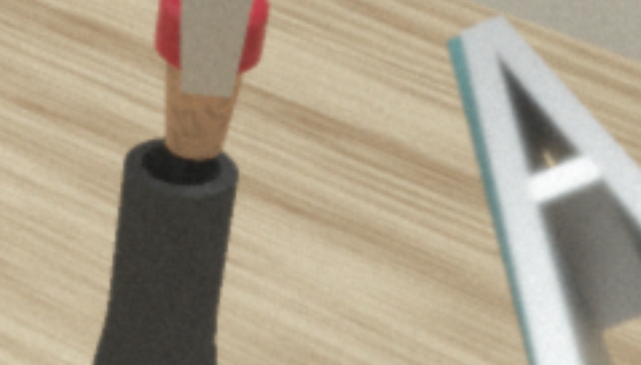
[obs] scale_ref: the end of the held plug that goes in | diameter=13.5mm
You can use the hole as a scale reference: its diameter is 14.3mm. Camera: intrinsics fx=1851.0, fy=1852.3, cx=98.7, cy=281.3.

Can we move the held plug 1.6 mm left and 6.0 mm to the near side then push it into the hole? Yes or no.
No. Swing the held plug's upper end 5° to the far side, pivoting on its tip. Then make that move, and slide it straight in.
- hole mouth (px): (181, 165)
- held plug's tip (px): (193, 142)
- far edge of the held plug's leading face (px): (196, 125)
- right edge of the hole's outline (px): (221, 170)
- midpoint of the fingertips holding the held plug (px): (208, 66)
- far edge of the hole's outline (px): (184, 145)
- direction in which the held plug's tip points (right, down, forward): [-0.09, 0.78, 0.62]
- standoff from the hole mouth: 1.6 mm
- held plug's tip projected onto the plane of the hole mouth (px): (192, 149)
